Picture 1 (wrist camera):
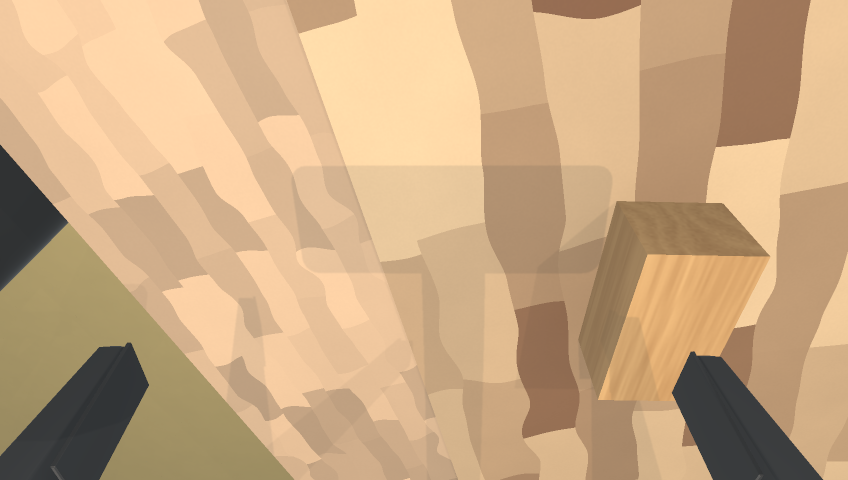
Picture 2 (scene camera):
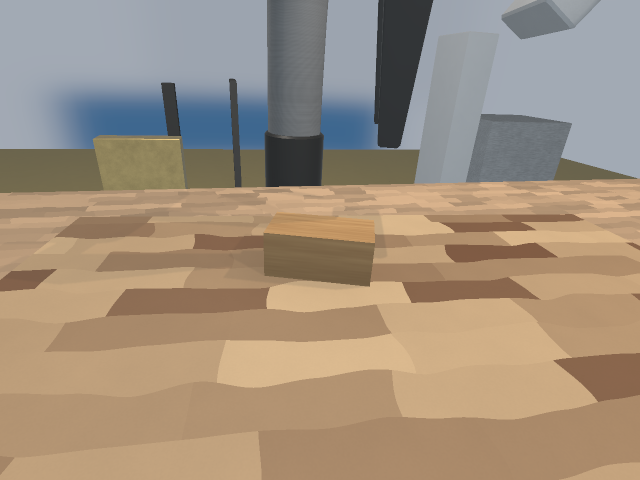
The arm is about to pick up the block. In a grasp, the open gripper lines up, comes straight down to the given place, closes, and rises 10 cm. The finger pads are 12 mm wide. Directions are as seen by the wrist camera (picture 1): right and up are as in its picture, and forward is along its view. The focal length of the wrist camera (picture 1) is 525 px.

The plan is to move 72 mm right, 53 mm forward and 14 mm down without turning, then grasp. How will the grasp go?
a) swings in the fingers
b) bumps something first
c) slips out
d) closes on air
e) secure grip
d

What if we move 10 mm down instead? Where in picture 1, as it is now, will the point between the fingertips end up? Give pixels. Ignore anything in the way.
(412, 419)

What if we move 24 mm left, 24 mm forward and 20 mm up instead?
(313, 255)
